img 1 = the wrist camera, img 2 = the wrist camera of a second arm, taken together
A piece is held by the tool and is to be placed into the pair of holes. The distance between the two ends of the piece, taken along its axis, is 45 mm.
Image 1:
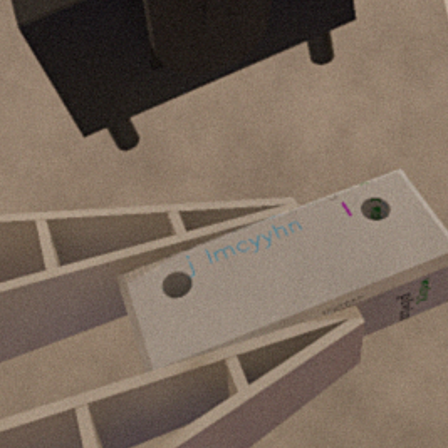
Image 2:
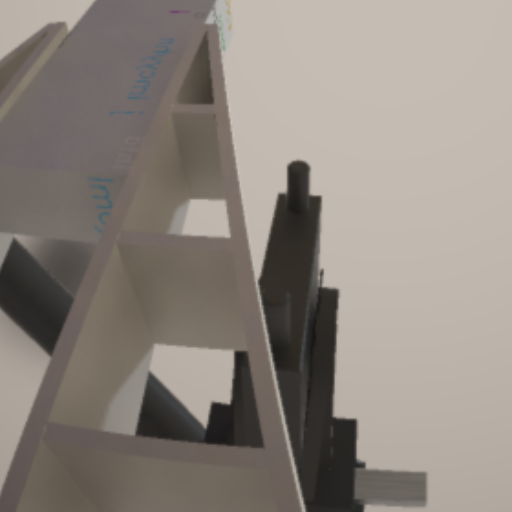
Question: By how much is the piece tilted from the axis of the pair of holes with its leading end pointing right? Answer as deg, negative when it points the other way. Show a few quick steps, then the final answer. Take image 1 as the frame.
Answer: Leading end at [226, 99]
10 mm back along its center line: [216, 69]
If it were straight, that would be at [220, 65]
The difference has a component of 4.8 px left
At about 4.73 px/mm, that's 4.8 / 4.73 = 1.0 mm
Its rear end leans asin(1.0 / 10) = 6° that way, so its leading end points right
Final answer: 6

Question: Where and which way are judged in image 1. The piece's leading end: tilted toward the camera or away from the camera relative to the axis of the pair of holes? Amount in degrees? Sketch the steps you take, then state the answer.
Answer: Leading end at [226, 99]
10 mm back along its center line: [216, 69]
If it were straight, that would be at [220, 65]
The difference has a component of 3.3 px toward the camera
At about 3.04 px/mm, that's 3.3 / 3.04 = 1.1 mm
Its rear end leans asin(1.1 / 10) = 6° that way, so its leading end points away from the camera
Final answer: 6 deg away

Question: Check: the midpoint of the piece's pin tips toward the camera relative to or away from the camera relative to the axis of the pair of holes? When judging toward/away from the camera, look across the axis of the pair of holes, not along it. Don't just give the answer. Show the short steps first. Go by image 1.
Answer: Image 1: leading end at [226, 99], pair of holes at [278, 245]
Image 2: leading end at [288, 221], pair of holes at [155, 126]
Let g be the gap along the axis, d the offset away from image 1's camera, and s the offset to the right in image 1
s ≈ -6.3 mm
In image 1 it looks 32.7 mm out along the axis: 0.59 g + 0.81 d + 0.03 s = 32.7
In image 2 it looks 24.6 mm out along the axis: 0.84 g + 0.07 d - 0.54 s = 24.6
Solving: g = 23.3 mm, d = 23.7 mm
Final answer: Away

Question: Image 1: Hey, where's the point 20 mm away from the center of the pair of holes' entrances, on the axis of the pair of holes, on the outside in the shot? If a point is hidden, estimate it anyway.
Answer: [270, 186]

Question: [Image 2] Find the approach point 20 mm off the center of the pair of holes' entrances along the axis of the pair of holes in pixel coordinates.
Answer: [171, 204]

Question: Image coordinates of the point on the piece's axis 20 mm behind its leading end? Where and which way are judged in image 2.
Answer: [287, 294]

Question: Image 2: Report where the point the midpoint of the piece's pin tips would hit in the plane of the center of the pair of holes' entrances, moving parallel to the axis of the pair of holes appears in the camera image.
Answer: [278, 130]

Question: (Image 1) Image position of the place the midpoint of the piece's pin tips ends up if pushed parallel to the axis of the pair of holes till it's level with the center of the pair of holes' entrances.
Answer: [238, 169]

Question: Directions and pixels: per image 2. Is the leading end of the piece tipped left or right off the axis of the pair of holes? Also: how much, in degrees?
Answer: 6 deg right
